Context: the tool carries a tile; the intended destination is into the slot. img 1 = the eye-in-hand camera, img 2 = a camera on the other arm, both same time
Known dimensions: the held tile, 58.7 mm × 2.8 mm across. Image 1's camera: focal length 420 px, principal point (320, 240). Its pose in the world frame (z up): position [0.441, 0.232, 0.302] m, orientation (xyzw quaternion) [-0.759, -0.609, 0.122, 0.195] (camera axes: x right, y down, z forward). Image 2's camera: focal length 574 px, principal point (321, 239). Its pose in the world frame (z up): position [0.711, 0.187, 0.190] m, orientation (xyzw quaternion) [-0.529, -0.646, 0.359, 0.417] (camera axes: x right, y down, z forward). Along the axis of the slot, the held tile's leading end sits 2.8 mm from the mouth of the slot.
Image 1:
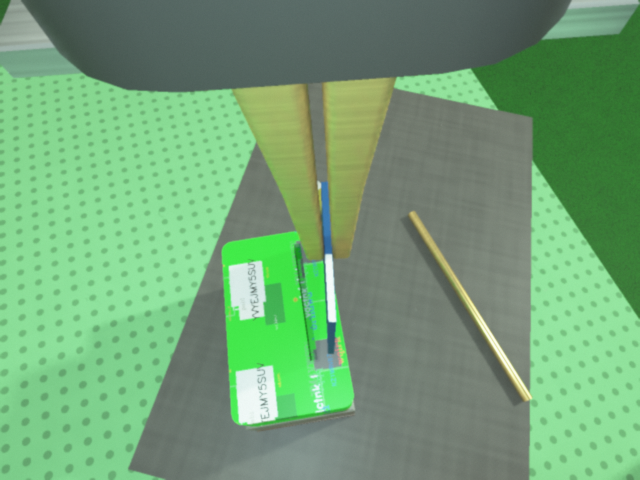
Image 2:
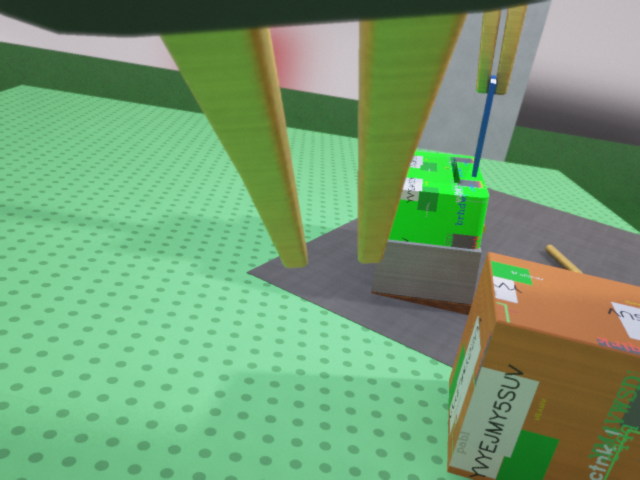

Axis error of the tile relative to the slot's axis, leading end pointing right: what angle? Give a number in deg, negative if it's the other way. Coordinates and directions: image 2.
-2.3
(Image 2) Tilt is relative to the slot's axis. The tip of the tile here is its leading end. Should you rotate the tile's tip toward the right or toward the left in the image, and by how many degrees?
Toward the right, 2.3°
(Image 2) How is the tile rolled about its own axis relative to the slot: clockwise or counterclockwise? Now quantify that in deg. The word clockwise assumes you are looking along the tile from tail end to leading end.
6.4° clockwise
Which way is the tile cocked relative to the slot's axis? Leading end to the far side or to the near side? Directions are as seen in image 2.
Near side
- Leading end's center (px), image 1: (327, 292)
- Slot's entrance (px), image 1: (304, 298)
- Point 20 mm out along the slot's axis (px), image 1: (301, 284)
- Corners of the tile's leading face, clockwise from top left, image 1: (321, 238), (327, 238), (334, 353), (327, 354)
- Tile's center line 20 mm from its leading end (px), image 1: (327, 276)
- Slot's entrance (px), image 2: (455, 169)
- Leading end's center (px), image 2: (475, 166)
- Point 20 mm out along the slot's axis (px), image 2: (460, 135)
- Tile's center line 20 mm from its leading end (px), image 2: (482, 132)
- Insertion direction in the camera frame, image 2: [-0.06, 0.92, 0.38]
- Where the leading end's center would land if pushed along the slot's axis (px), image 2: (474, 171)
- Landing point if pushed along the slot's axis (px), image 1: (327, 294)
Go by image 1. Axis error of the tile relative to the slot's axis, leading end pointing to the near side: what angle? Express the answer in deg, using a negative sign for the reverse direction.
1.6
